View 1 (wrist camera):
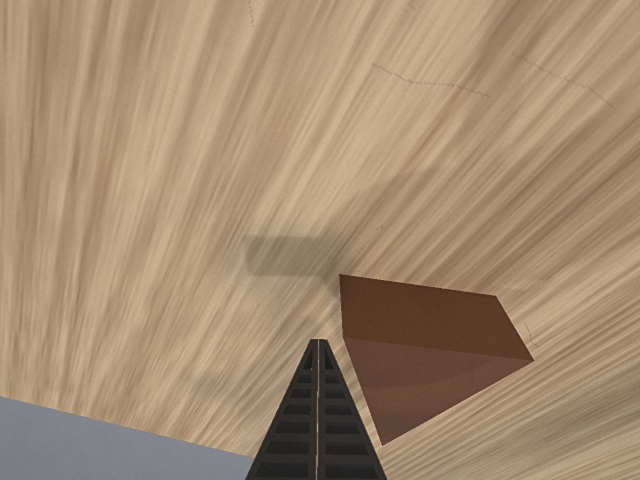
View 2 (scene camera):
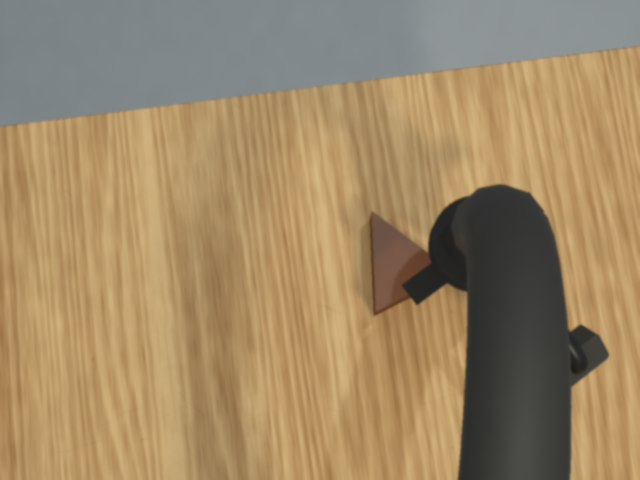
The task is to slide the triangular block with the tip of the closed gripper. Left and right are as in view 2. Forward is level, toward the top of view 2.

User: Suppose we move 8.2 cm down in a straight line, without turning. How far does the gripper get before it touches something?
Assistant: About 2.4 cm
